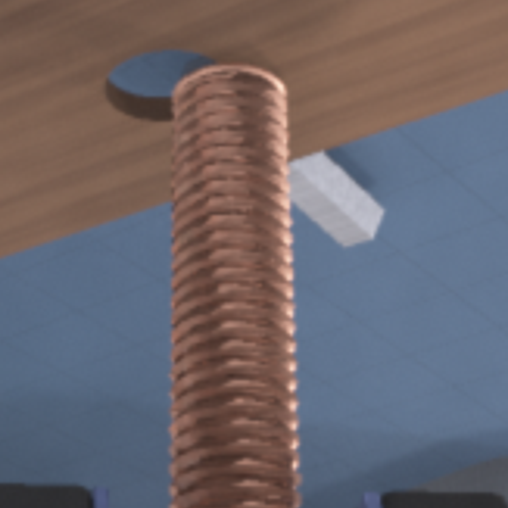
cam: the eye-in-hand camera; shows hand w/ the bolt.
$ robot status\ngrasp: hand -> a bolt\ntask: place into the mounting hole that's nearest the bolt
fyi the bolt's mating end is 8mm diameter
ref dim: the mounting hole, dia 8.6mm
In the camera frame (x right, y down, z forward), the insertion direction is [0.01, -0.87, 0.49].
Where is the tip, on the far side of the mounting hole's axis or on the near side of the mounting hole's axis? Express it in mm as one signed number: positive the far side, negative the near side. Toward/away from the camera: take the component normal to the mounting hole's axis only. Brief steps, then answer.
Tip at (229, 93), mounting hole at (166, 86)
Gap along the axis ≈ 0.4 mm
Pushed straight in, it lands at (228, 89)
Its miss has a component of 7.6 px to the far side
Scale that way ≈ 8.23 px/mm
Offset = 7.6 / 8.23 = 0.9 mm
So: 0.9
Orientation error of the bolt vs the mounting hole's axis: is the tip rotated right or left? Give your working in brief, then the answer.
Tip at (229, 93)
20 mm back along its center line: (232, 352)
If it were straight, that would be at (250, 352)
The difference has a component of 17.7 px left
At about 15.96 px/mm, that's 17.7 / 15.96 = 1.1 mm
Its back end leans asin(1.1 / 20) = 3° that way, so its tip points right
So: right
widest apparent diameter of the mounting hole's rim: 124 px
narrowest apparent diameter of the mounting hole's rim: 70 px
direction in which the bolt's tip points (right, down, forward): [0.07, -0.87, 0.49]
